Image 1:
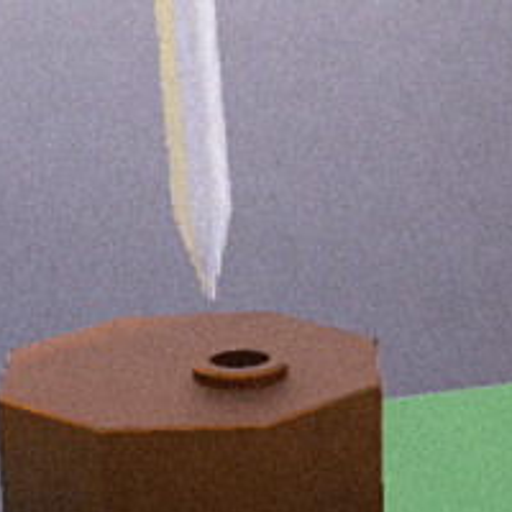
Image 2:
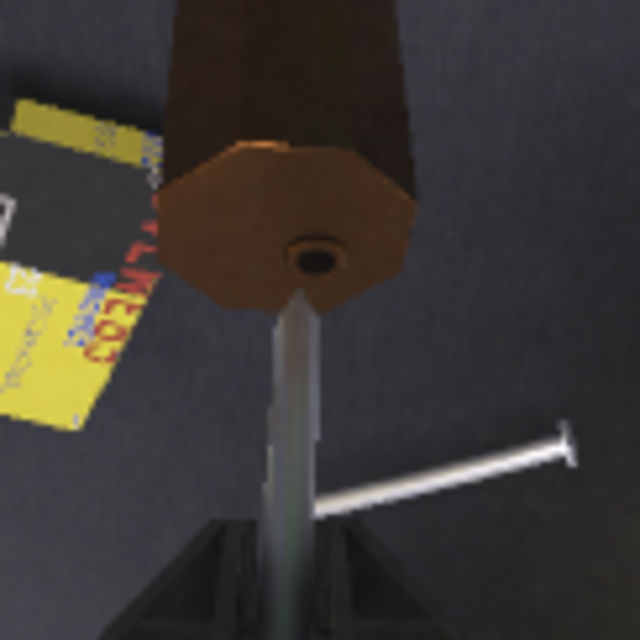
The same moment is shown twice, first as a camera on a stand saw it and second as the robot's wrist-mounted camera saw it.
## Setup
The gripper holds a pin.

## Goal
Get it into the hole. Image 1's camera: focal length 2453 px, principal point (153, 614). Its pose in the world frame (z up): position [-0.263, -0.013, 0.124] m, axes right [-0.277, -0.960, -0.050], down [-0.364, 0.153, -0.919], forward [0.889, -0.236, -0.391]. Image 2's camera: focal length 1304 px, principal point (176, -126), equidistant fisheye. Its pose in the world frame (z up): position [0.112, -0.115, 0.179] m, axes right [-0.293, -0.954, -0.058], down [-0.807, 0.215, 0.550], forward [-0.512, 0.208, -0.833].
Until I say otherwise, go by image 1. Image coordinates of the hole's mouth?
(239, 358)
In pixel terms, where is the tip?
(210, 299)
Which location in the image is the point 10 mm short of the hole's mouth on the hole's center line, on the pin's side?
(236, 260)
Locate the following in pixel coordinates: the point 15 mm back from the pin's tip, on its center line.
(196, 145)
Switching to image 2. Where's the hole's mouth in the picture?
(316, 262)
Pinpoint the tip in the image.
(298, 290)
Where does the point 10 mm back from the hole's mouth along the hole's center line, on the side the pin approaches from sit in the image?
(317, 314)
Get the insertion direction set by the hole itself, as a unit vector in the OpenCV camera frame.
[0.06, -0.55, 0.83]
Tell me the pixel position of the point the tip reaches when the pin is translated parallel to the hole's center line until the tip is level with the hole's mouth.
(298, 259)
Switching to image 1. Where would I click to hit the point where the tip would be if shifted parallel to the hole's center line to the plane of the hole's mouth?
(212, 358)
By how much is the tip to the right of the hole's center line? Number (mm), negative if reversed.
-2.7
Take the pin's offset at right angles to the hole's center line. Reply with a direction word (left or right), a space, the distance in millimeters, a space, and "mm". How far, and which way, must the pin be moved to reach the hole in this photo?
right 2.7 mm
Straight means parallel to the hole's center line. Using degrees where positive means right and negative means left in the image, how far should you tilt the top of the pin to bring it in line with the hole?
3°
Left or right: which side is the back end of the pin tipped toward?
Left
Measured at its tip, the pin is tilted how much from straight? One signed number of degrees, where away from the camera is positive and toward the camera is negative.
-17°
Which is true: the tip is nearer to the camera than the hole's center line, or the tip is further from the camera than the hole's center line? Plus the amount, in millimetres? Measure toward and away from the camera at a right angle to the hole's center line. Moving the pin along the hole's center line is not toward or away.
further, 0.7 mm
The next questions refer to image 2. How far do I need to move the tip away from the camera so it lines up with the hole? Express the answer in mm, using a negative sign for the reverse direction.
0.9
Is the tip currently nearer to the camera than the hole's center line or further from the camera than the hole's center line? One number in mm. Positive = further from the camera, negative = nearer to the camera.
-0.9
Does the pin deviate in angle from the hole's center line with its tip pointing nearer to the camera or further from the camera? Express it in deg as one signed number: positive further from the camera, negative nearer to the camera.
18
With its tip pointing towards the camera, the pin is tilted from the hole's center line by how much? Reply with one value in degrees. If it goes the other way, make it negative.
-18
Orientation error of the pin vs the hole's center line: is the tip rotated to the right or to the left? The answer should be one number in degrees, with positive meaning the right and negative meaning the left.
1
